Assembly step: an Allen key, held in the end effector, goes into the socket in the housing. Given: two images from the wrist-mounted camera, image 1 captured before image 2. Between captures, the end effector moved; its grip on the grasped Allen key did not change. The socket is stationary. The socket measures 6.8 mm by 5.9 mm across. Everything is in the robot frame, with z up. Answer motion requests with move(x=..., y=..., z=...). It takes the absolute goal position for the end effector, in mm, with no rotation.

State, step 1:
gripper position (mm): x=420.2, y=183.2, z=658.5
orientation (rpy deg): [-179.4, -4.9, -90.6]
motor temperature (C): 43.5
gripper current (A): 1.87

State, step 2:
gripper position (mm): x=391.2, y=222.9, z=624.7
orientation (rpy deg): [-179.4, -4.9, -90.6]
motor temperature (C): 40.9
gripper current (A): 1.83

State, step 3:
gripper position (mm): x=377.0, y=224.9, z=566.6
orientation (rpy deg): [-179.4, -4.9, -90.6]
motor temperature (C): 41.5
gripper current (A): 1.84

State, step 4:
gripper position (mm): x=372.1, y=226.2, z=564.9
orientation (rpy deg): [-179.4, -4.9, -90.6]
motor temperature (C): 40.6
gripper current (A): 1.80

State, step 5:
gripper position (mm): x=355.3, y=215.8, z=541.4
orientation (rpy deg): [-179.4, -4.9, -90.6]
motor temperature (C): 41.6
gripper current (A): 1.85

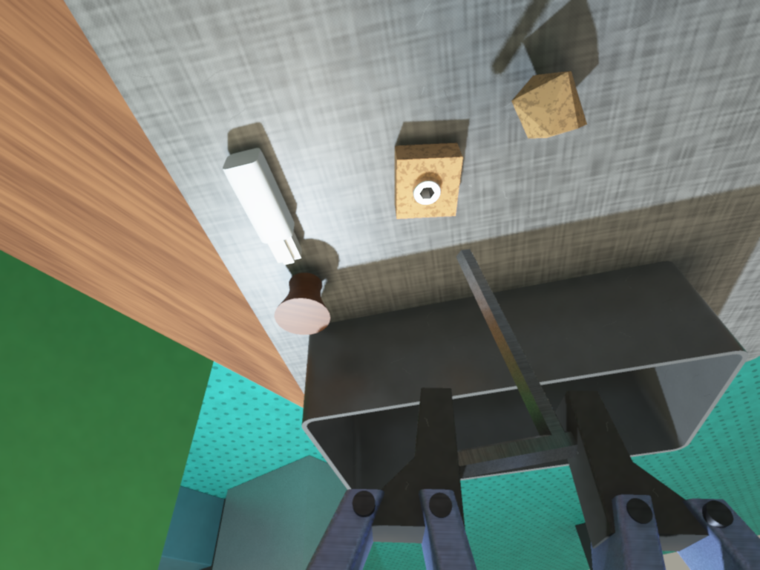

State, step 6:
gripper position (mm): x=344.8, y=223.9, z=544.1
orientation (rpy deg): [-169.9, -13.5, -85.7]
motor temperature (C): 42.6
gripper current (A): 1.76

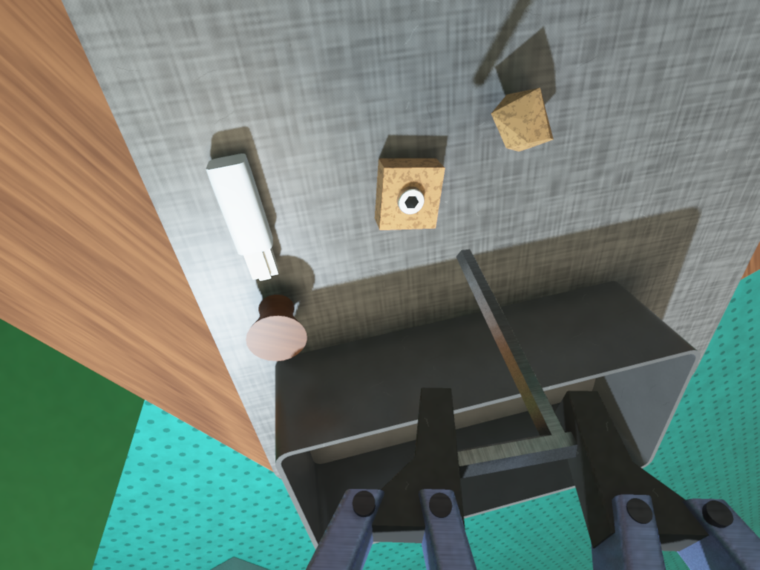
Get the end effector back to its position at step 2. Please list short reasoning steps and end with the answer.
Now at x=344.8, y=223.9, z=544.1
Move by x=46.4, y=-1.0, z=80.6
x: 344.8 + 46.4 = 391.2
y: 223.9 - 1.0 = 222.9
z: 544.1 + 80.6 = 624.7
Answer: move(x=391.2, y=222.9, z=624.7)

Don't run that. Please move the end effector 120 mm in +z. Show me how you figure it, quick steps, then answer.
Now at x=344.8, y=223.9, z=544.1
Move by x=0.0, y=0.0, z=120.0
x: 344.8 + 0.0 = 344.8
y: 223.9 + 0.0 = 223.9
z: 544.1 + 120.0 = 664.1
Answer: move(x=344.8, y=223.9, z=664.1)
